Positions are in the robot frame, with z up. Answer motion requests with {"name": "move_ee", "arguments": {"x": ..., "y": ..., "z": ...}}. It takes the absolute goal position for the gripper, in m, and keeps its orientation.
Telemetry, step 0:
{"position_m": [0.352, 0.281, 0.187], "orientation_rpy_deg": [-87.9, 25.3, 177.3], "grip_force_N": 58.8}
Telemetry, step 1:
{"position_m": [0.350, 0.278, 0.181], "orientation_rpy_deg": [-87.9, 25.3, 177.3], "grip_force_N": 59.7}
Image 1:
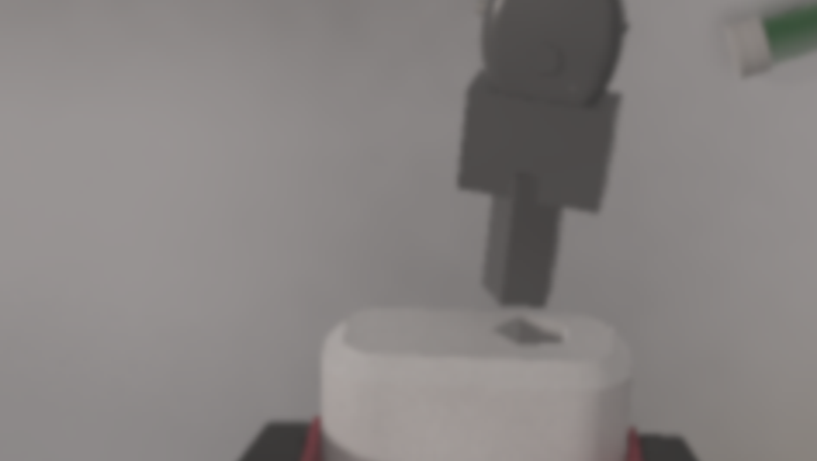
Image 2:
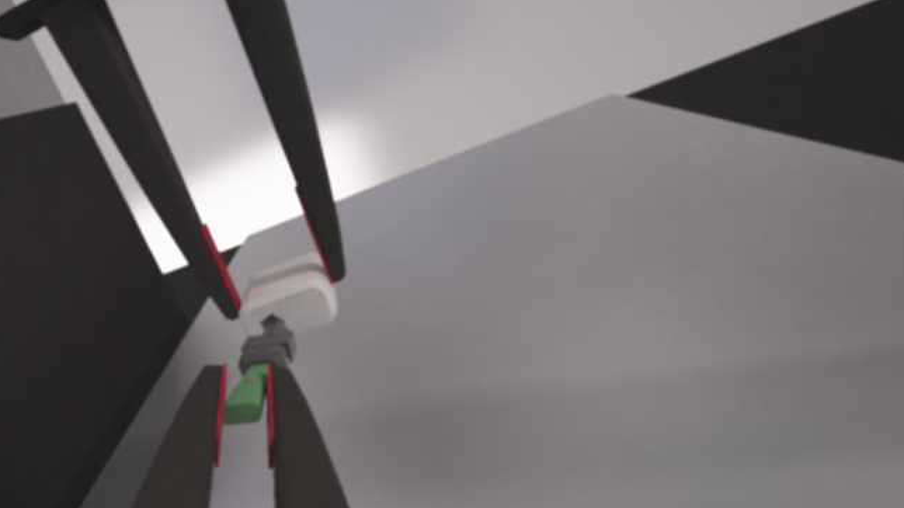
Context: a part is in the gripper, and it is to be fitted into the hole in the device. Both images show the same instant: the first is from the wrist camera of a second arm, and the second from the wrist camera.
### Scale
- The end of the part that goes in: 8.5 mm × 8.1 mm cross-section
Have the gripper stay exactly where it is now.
{"name": "move_ee", "arguments": {"x": 0.350, "y": 0.278, "z": 0.181}}
